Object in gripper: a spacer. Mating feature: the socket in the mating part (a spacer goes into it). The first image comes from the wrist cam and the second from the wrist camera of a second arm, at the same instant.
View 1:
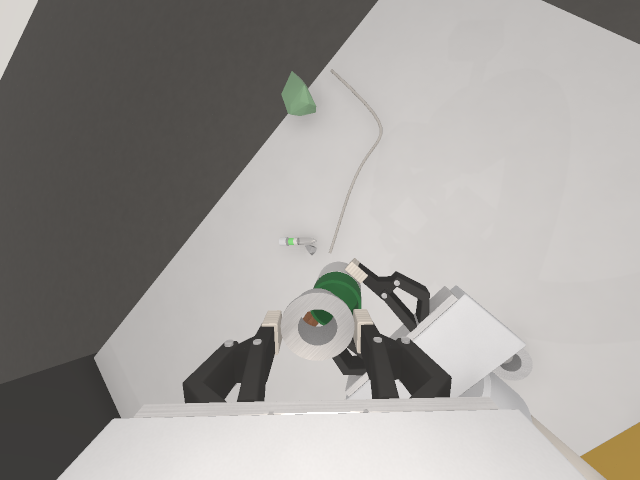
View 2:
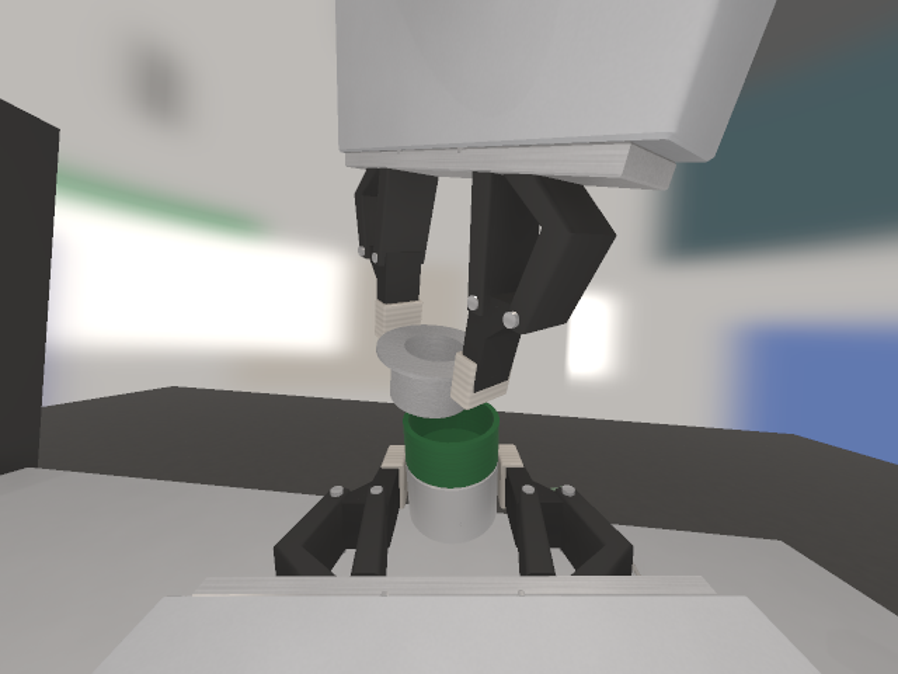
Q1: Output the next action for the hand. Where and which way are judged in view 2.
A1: Tilt the spacer's rear end 7 degrees left and 7 degrees away from the camera, pivoting on its leading end. Shift the spacer 9.1 mm right and 9.3 mm toward the camera. Then guide it straight in.
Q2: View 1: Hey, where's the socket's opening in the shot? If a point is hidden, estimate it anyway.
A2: [334, 305]
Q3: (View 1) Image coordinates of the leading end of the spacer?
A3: [317, 310]
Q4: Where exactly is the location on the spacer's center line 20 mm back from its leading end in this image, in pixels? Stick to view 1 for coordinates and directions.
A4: [317, 324]
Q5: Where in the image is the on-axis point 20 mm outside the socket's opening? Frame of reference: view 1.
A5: [332, 318]
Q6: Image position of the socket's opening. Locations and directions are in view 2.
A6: [451, 416]
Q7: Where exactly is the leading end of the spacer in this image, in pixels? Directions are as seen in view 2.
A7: [430, 392]
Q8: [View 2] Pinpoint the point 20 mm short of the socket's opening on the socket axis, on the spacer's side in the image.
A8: [450, 375]
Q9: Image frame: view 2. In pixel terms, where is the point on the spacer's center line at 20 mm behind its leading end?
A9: [434, 354]
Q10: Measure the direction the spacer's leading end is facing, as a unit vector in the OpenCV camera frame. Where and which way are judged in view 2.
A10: [-0.11, 0.91, 0.40]
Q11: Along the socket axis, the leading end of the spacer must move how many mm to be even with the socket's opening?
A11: 7.6 mm
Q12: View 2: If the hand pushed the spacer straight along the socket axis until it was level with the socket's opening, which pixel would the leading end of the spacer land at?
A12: [431, 406]
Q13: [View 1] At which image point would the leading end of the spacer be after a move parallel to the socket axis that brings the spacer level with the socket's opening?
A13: [319, 306]
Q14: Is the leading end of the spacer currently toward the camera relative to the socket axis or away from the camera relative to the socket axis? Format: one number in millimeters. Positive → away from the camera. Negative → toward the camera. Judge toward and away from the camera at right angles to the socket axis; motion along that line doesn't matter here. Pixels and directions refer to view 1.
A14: +4.8
